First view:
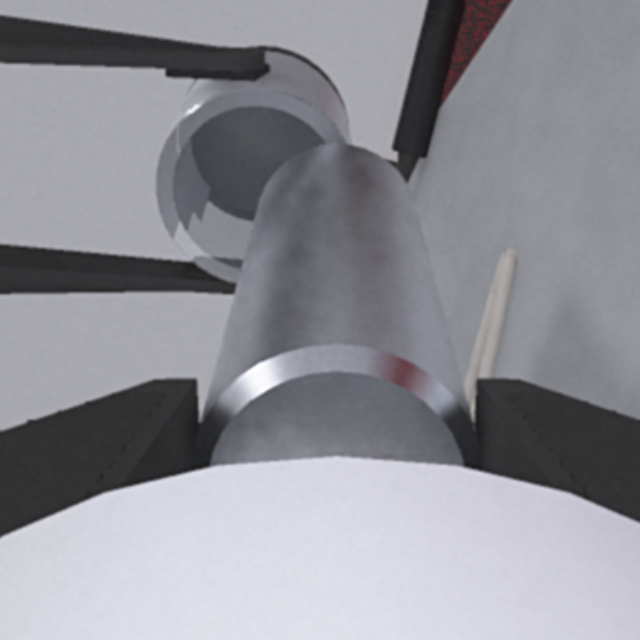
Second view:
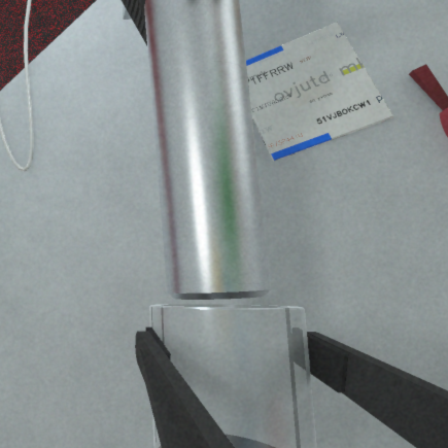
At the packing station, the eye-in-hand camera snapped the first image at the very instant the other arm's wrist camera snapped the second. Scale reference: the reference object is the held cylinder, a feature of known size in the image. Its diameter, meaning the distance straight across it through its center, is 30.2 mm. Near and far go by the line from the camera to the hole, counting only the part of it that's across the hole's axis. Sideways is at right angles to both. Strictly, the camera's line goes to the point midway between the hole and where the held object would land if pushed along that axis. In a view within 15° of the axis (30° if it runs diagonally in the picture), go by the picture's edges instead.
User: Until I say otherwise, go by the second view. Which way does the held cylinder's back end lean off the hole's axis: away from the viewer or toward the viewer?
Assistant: toward

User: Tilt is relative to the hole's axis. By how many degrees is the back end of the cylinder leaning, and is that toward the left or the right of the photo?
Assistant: 2°, toward the left.

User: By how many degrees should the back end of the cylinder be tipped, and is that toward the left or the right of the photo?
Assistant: 2°, toward the right.

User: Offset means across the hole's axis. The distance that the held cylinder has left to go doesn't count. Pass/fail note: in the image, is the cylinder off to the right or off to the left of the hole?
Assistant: Off to the left

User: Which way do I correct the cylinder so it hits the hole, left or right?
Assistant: right

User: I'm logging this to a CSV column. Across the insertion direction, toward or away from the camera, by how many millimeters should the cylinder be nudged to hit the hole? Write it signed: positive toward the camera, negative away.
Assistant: 15.8

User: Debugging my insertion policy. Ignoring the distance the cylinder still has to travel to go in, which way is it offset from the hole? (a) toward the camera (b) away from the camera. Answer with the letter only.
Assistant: b
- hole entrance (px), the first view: (257, 191)
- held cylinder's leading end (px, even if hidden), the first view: (336, 222)
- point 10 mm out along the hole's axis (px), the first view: (255, 207)
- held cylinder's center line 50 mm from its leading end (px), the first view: (336, 309)
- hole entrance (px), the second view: (220, 305)
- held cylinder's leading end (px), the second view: (216, 297)
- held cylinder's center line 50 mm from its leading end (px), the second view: (202, 145)
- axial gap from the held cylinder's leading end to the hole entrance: 2.3 mm
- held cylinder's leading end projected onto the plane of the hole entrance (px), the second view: (217, 304)
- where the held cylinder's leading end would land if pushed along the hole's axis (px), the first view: (336, 218)

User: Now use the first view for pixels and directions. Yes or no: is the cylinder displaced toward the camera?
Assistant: No

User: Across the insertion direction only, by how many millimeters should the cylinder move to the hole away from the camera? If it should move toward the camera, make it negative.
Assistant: -4.9 mm
